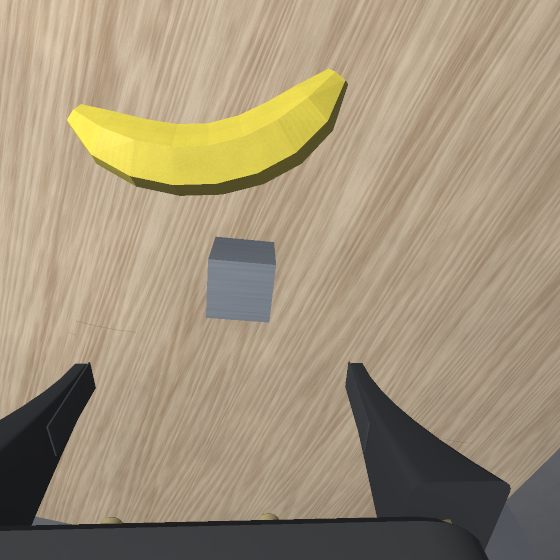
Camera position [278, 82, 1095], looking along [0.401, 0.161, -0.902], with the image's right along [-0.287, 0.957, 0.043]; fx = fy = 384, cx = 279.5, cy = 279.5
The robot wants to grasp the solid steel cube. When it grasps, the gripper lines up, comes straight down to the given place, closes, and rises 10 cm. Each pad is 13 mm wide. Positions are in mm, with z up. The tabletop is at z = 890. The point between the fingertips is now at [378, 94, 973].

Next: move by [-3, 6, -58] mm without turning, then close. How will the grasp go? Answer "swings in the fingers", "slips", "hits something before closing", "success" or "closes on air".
success

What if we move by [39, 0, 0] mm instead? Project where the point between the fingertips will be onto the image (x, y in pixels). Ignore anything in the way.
[202, 442]

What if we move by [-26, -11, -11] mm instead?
[211, 299]

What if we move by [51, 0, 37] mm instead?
[180, 551]

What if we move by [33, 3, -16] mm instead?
[215, 406]

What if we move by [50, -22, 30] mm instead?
[124, 521]

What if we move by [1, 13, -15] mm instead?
[253, 360]

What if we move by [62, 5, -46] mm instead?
[213, 407]

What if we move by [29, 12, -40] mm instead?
[239, 371]
